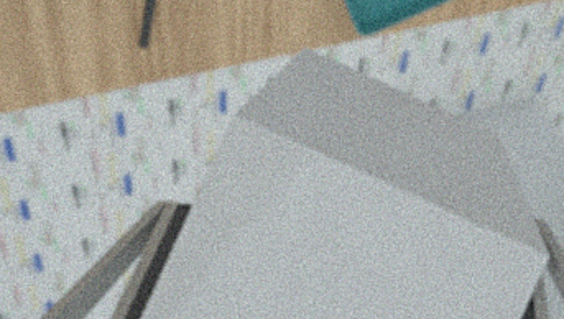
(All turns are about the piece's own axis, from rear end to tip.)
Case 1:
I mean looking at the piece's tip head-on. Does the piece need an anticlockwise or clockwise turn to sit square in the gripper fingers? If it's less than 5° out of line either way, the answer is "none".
Clockwise
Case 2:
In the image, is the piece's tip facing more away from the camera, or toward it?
Away
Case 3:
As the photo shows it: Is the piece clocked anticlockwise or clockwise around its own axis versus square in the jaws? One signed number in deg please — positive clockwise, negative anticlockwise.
22
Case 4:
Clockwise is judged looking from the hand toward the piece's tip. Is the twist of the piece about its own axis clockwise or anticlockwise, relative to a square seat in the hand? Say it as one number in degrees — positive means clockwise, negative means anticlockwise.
22
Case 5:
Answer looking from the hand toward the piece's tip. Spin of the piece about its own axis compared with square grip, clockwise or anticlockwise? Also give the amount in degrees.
22° clockwise
